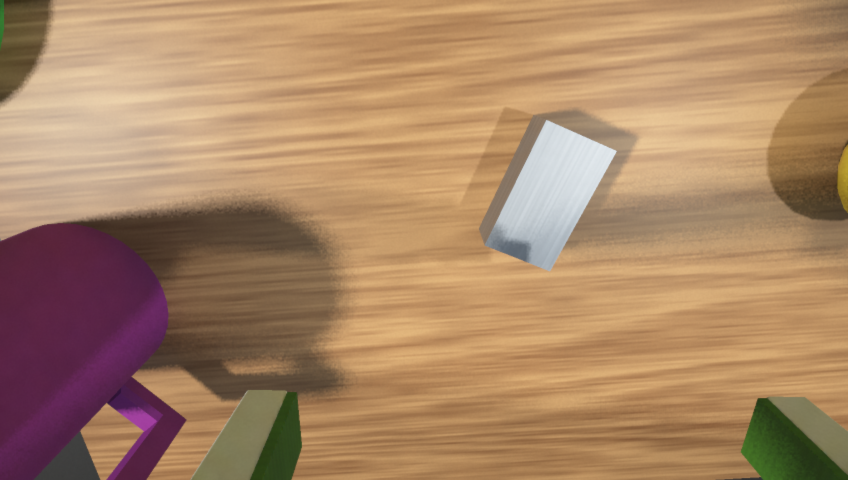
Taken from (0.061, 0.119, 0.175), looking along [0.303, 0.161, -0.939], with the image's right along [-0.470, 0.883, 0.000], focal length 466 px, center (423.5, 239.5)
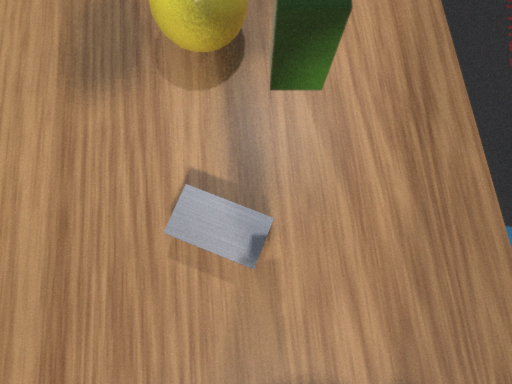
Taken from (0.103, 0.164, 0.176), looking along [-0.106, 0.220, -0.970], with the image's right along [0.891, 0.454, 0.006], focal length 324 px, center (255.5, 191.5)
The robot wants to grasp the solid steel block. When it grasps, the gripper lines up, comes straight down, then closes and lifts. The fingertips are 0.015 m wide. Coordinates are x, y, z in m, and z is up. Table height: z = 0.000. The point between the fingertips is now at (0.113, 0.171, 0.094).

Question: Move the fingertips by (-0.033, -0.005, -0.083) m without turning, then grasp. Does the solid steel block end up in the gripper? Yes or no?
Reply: Yes

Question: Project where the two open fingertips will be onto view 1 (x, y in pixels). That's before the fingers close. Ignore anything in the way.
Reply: (379, 184) and (647, 188)

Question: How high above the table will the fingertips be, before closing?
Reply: 0.011 m
